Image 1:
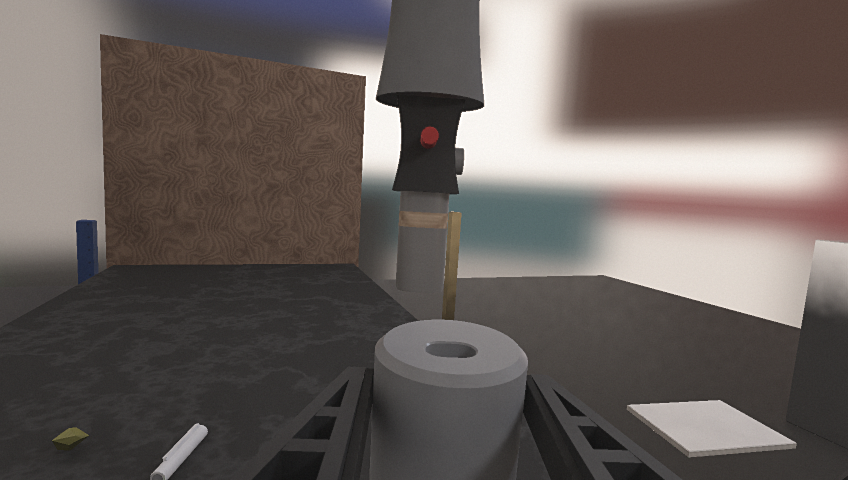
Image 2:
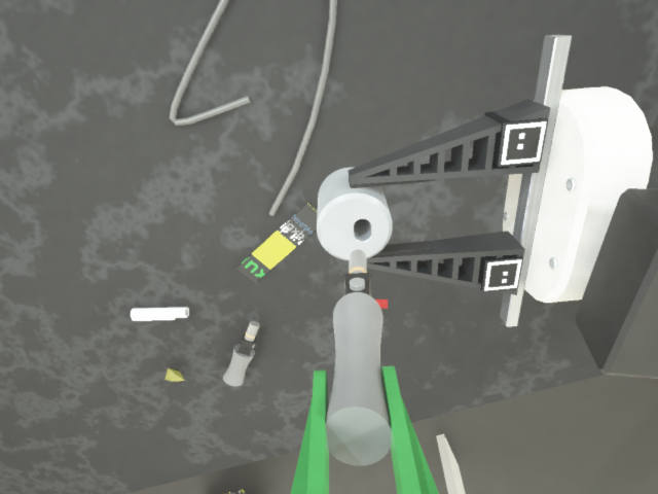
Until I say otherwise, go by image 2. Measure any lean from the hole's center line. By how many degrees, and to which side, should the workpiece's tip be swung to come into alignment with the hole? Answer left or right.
4 degrees, left
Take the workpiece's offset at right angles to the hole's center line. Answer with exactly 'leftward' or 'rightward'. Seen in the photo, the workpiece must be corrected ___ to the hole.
rightward
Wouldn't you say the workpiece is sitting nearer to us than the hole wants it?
No
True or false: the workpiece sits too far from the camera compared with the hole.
True
